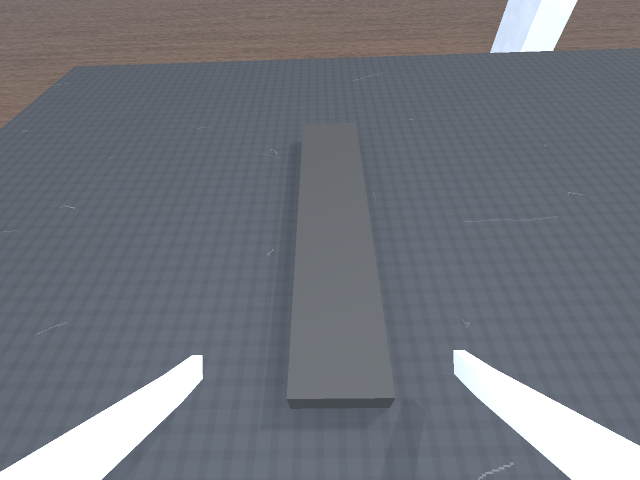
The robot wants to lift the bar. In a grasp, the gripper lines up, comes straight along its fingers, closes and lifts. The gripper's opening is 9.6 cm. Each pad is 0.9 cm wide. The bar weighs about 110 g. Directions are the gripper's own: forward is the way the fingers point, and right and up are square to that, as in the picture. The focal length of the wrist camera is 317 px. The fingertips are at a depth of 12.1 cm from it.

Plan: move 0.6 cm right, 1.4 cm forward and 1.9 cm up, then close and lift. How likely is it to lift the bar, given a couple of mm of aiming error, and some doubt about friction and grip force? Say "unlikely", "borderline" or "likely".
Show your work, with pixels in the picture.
Open fingertips: (228, 309) and (454, 304)
Their height above the table: 2.3 cm
Way in: clear.
Between the pads: nothing. They close 0.6 cm short of it.
Answer: unlikely

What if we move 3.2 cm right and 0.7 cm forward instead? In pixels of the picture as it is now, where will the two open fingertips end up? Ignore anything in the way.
(287, 358) and (525, 353)

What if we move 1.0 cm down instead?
(202, 392) and (454, 388)

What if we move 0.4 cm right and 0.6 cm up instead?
(211, 349) and (462, 344)
